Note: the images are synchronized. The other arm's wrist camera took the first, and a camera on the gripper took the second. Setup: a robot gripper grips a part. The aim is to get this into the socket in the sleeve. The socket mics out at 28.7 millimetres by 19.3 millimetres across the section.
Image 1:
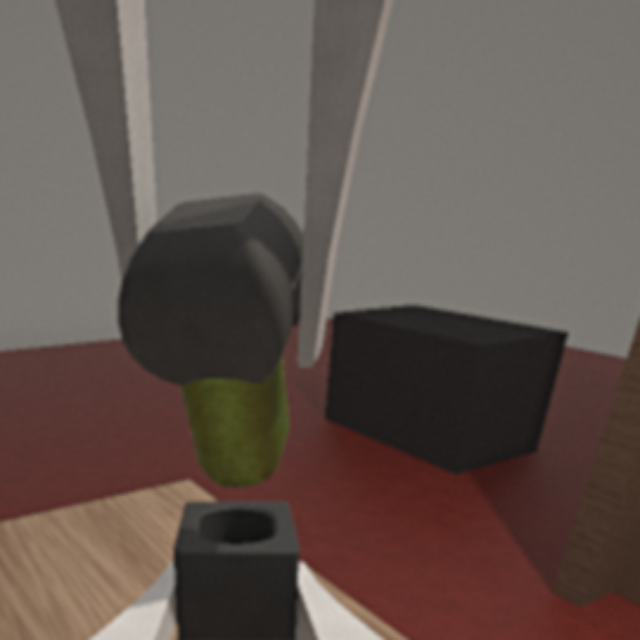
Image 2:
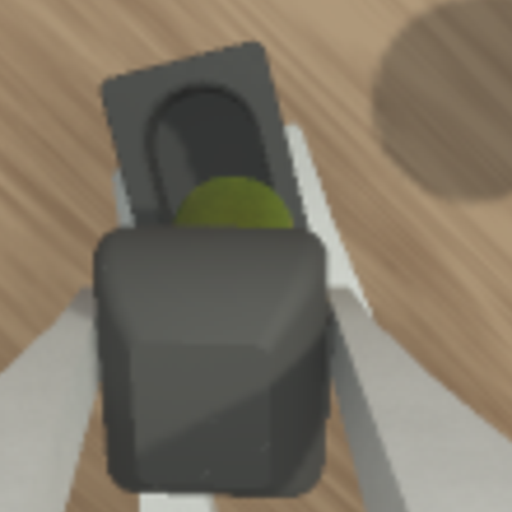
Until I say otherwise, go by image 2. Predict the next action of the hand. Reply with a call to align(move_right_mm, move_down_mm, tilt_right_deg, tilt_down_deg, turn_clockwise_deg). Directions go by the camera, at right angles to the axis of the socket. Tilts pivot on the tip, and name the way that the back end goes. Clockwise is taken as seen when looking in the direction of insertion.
align(-5.5, -12.5, 4, -20, -14)
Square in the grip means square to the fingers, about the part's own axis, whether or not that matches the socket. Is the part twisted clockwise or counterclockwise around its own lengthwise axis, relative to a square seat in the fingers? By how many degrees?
Counterclockwise, 2°
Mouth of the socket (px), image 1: (236, 523)
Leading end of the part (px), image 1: (246, 457)
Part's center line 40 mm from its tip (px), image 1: (216, 266)
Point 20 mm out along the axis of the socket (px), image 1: (236, 444)
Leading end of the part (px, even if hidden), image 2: (236, 250)
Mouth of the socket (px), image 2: (207, 169)
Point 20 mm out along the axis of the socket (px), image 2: (201, 169)
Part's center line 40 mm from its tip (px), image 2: (209, 379)
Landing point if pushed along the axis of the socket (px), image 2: (239, 241)
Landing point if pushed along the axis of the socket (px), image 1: (246, 542)
